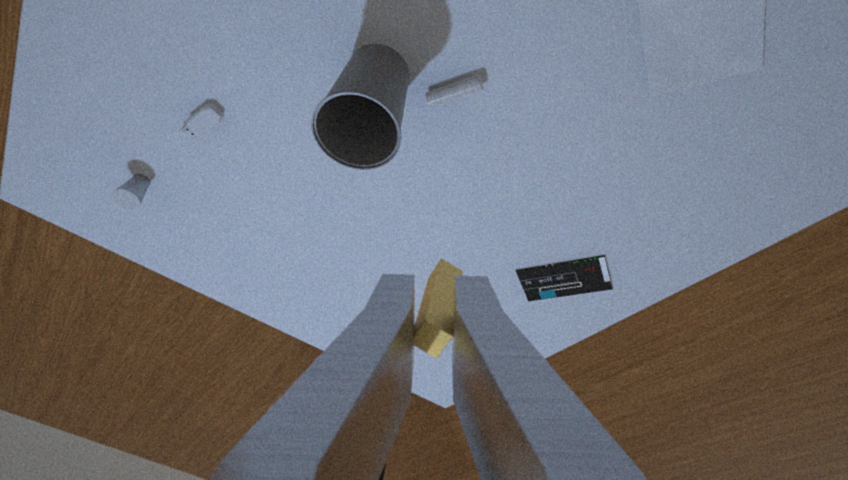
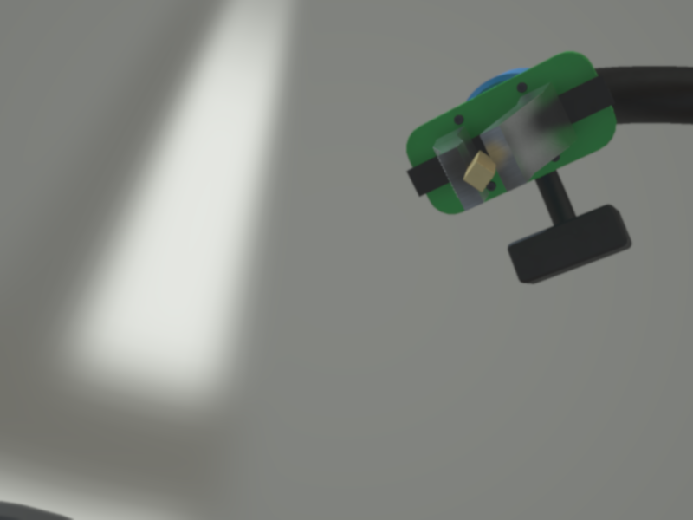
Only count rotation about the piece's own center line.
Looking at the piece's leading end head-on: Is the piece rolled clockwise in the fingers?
no
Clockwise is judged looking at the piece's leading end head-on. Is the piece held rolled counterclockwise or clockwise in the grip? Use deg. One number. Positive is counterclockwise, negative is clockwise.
29.2
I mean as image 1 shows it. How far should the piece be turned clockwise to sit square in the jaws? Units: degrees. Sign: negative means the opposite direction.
-29.2
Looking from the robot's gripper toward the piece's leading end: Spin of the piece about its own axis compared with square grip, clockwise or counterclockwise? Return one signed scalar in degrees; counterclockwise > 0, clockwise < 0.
-29.2
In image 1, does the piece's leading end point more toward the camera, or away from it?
away
